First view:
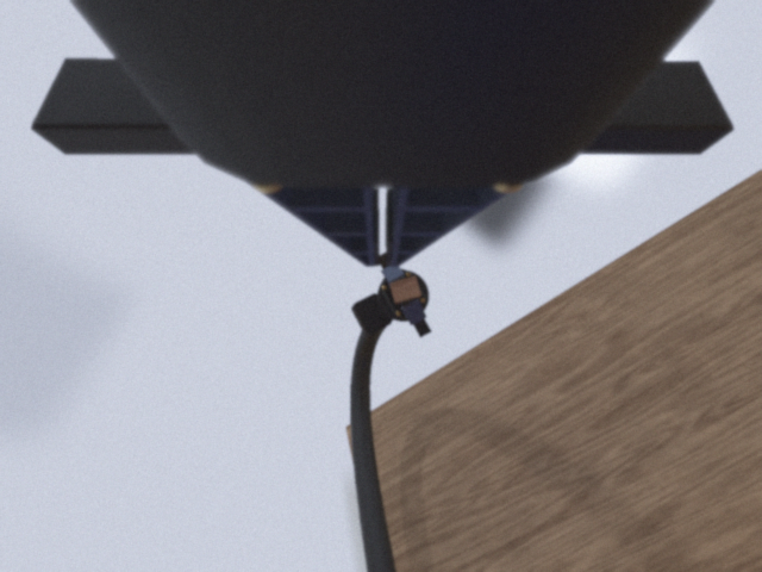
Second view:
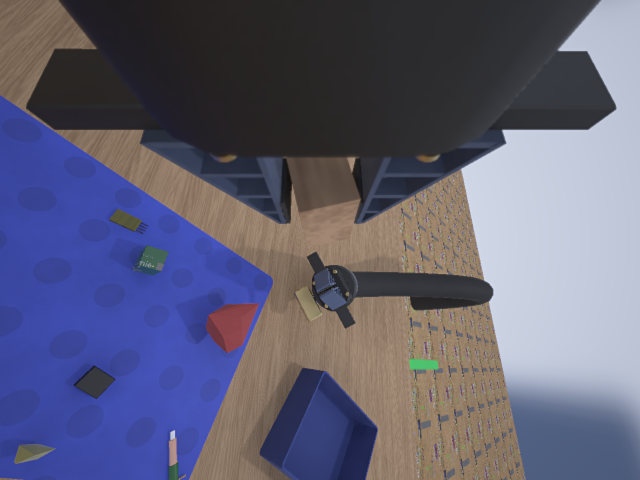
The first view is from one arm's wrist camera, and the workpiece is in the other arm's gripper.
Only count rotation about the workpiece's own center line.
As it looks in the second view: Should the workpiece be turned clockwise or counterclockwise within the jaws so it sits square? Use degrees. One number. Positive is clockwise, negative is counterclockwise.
13

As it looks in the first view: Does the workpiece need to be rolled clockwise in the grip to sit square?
No

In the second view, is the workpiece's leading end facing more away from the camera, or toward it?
Away

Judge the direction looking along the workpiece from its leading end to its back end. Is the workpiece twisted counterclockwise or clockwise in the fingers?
Clockwise

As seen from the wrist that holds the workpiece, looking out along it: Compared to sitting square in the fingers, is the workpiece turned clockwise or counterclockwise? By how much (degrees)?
Counterclockwise, 13°
